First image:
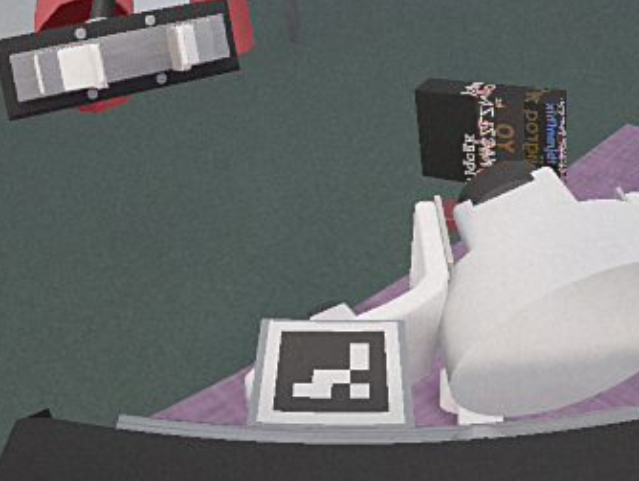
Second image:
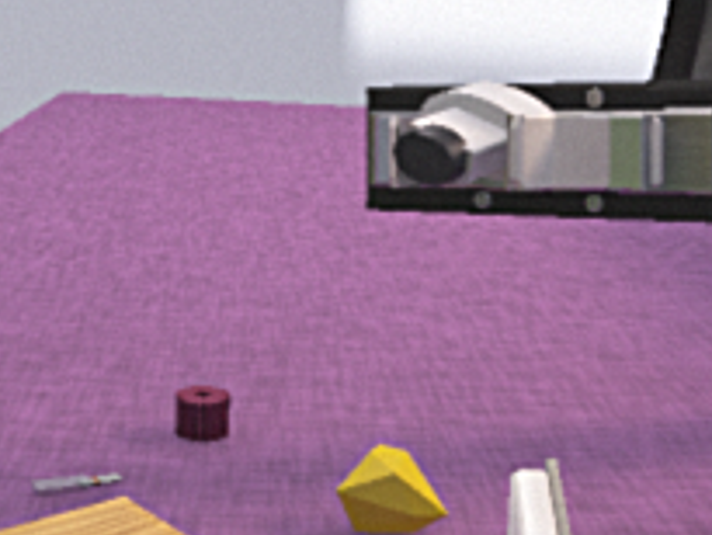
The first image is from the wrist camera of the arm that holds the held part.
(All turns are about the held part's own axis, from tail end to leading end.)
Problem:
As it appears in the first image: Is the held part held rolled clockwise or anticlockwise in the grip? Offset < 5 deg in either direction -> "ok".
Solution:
anticlockwise

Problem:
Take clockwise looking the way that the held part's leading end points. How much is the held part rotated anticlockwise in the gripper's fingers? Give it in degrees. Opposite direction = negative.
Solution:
24
